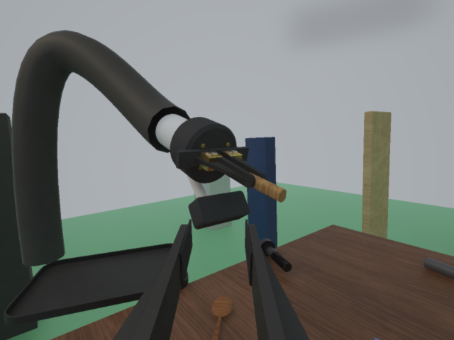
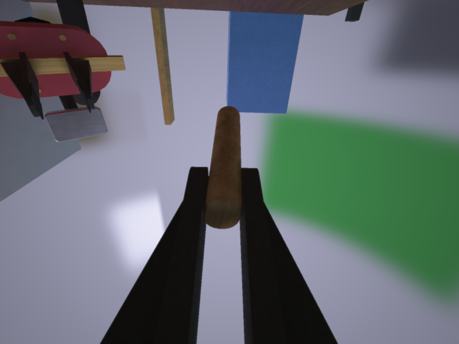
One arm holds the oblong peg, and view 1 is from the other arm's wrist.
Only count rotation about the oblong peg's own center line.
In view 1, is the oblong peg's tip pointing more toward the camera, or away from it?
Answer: toward
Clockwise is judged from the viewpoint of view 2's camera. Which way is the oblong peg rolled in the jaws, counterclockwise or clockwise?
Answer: clockwise
